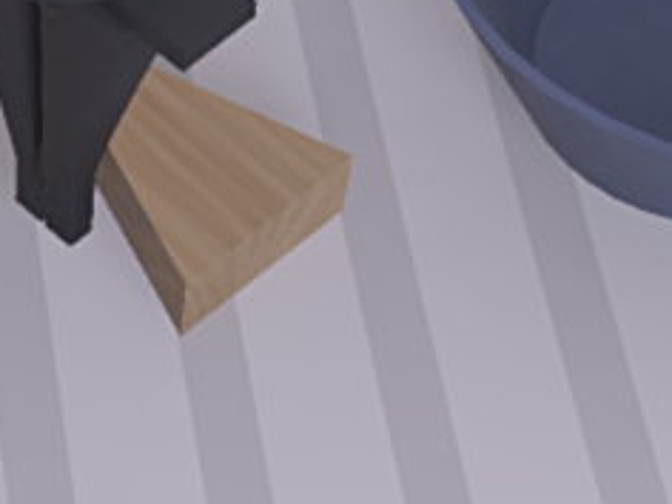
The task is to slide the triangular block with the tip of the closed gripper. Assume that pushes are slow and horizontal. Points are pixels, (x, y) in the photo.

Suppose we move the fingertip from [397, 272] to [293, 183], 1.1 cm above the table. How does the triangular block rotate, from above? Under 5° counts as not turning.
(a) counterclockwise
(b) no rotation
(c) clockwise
a
